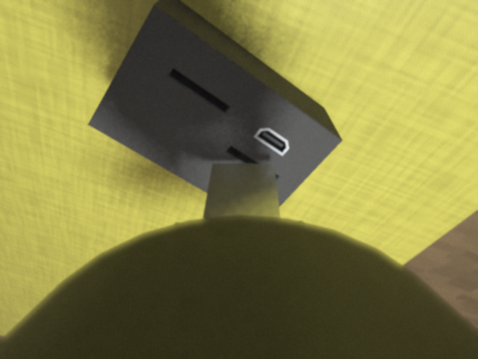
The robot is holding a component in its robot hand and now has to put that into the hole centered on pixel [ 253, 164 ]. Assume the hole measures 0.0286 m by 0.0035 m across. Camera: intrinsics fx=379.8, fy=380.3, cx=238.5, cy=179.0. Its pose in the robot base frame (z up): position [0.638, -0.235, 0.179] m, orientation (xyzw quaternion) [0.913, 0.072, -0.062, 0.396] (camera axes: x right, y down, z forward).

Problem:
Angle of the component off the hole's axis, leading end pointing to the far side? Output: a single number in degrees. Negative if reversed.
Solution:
0
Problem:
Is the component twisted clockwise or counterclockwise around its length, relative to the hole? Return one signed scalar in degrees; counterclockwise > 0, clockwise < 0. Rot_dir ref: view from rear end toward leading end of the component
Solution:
+36
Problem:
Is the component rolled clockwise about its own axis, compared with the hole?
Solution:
no
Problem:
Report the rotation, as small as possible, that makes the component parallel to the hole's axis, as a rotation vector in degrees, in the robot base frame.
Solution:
[0, 2, -1]
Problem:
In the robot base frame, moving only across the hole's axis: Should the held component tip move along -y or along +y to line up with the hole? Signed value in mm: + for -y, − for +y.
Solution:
+2.8
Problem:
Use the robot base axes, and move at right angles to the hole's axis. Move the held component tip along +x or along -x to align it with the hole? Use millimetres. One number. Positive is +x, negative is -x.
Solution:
+5.2
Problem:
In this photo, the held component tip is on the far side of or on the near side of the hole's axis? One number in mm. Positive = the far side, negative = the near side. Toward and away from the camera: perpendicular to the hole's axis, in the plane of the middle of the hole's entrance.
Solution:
-3.6
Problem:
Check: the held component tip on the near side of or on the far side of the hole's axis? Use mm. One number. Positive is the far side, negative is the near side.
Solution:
-3.6
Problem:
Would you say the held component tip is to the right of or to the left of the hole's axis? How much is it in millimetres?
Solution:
left, 4.6 mm
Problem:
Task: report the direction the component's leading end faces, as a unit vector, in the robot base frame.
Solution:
[-0.12, -0.27, -0.96]
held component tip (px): (243, 166)
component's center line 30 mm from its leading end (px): (242, 204)
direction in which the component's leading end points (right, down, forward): [0.03, -0.52, 0.85]
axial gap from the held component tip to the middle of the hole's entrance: 7.5 mm
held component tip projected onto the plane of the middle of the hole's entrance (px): (243, 158)
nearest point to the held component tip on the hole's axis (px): (253, 172)
